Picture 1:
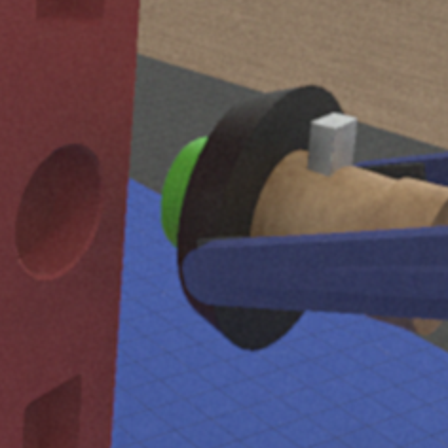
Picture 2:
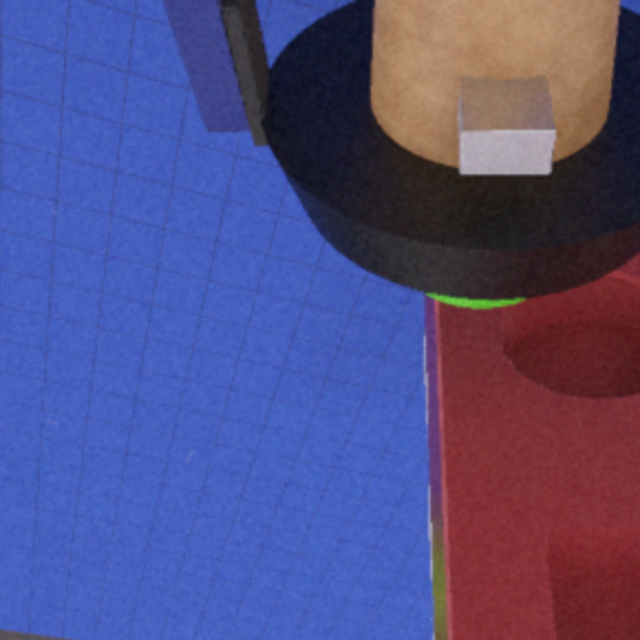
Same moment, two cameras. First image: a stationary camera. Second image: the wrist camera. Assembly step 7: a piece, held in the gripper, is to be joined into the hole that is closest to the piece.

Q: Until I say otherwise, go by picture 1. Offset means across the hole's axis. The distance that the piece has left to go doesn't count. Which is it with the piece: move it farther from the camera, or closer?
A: Move it closer to the camera, 14 mm.

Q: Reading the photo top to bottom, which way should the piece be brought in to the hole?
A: Toward the bottom

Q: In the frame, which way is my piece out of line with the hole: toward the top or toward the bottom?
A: top

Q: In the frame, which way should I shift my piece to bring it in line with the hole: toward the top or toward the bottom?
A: bottom

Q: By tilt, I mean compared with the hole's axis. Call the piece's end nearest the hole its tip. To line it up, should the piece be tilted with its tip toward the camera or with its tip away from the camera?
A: Tilt it 2° with its tip toward the camera.

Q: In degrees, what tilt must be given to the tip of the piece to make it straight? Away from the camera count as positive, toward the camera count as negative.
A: -2°

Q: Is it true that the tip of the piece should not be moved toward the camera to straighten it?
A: No
